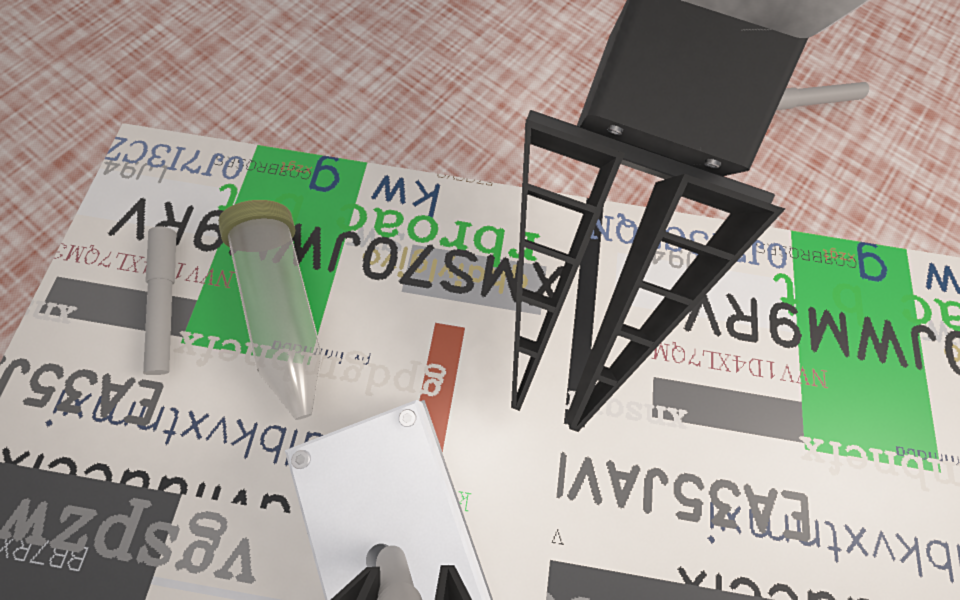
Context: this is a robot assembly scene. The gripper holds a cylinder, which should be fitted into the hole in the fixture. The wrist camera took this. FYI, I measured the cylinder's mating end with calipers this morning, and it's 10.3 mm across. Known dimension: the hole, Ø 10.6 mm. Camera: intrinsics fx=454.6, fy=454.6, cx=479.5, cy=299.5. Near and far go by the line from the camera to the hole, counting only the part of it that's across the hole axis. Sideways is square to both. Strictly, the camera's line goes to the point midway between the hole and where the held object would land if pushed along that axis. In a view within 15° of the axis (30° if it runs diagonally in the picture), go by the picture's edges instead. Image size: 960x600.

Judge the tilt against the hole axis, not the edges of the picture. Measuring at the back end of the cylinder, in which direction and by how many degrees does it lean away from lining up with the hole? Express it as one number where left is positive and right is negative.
-8°
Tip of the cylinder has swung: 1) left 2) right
1
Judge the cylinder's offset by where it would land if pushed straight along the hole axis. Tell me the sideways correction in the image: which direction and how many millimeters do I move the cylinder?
Left, 3.8 mm
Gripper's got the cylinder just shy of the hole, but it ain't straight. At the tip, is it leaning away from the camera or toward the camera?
Away
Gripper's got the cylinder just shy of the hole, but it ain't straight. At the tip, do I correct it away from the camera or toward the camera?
Toward
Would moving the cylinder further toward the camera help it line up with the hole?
No
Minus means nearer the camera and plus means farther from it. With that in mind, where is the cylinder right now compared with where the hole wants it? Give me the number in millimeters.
-3.1 mm
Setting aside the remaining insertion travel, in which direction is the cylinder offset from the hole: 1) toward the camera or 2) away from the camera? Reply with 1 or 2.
1
